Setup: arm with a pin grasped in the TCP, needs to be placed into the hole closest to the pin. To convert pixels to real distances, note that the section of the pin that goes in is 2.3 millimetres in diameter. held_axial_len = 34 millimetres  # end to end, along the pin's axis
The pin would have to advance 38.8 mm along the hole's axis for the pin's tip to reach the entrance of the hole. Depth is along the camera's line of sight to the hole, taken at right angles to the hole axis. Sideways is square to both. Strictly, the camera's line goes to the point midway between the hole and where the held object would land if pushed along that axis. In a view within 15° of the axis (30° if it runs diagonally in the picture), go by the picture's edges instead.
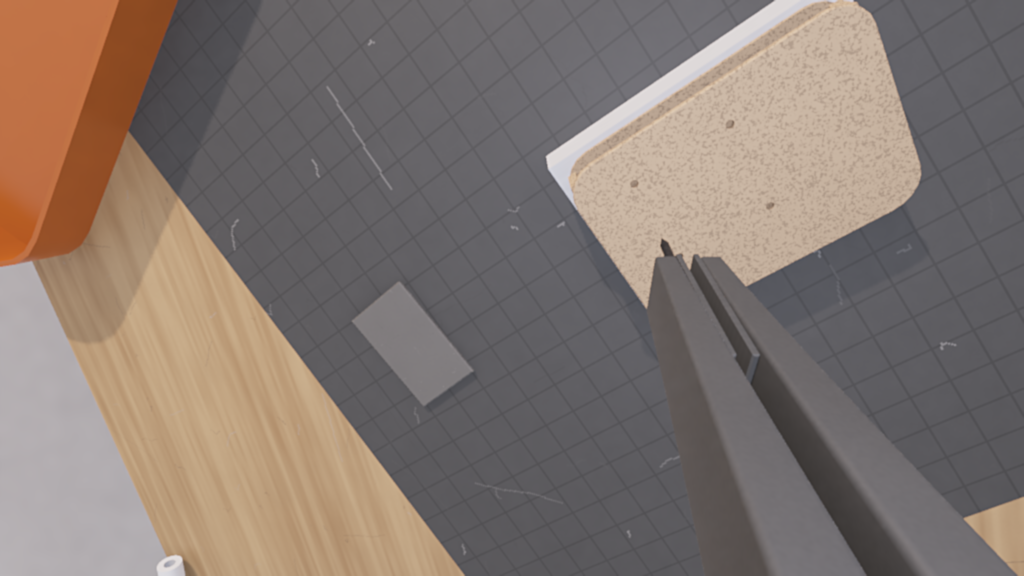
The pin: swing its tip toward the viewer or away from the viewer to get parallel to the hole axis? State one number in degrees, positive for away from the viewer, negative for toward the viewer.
-1
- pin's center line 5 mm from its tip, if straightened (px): [666, 248]
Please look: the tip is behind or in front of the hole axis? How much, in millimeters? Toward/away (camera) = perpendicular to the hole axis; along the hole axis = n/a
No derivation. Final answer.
0.5 mm in front
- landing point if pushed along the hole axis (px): [633, 182]
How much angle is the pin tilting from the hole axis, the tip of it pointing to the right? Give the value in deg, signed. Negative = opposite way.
+2
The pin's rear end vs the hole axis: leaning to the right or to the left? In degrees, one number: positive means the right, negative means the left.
-2
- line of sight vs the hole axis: 25°
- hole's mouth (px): [634, 183]
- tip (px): [662, 238]
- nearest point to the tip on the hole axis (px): [663, 239]
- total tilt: 3°
